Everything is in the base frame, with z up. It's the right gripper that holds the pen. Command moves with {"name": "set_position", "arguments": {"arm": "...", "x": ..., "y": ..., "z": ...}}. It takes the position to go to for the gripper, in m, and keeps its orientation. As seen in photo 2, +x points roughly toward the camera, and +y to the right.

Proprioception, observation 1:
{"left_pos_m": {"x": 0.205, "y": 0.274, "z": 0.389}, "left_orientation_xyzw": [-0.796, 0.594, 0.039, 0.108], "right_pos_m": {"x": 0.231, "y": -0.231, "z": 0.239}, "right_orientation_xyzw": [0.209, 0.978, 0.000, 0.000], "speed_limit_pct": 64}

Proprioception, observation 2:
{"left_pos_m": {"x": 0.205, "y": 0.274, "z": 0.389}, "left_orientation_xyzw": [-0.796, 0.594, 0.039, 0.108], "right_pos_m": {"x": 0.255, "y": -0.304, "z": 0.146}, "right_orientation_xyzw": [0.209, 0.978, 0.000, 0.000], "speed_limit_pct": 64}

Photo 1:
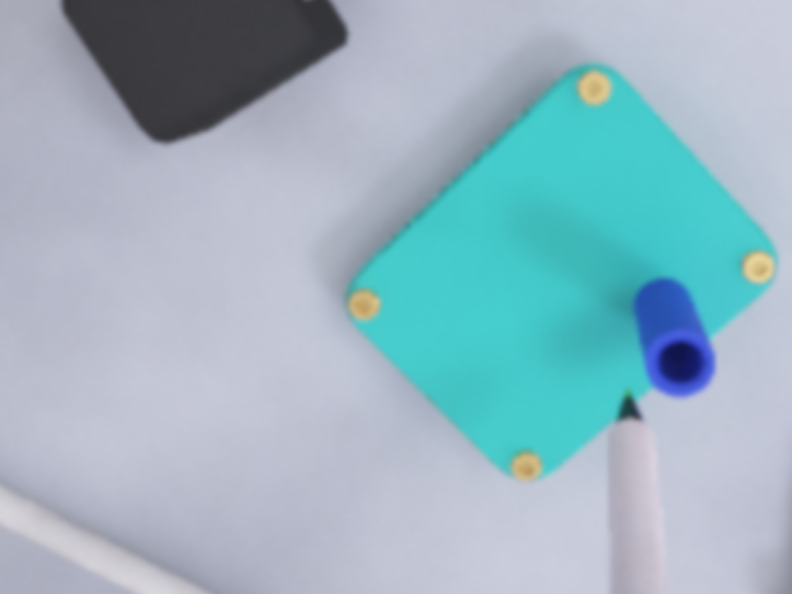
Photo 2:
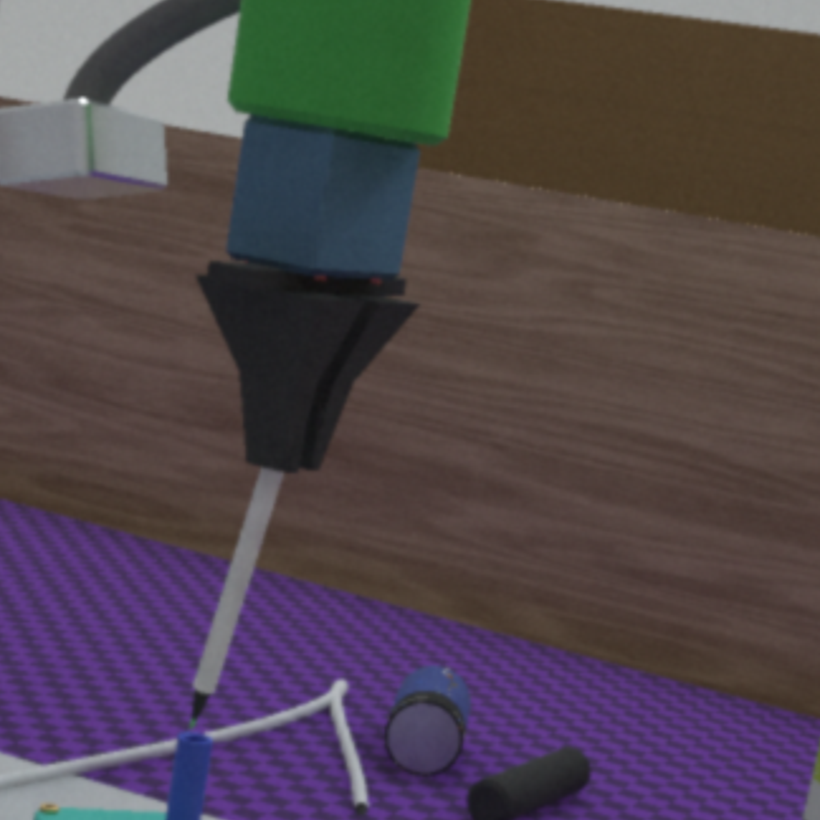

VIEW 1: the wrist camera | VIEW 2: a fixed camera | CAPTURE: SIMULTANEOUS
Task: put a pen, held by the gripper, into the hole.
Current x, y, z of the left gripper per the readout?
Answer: {"x": 0.205, "y": 0.274, "z": 0.389}
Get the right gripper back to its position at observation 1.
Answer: {"name": "set_position", "arguments": {"arm": "right", "x": 0.231, "y": -0.231, "z": 0.239}}
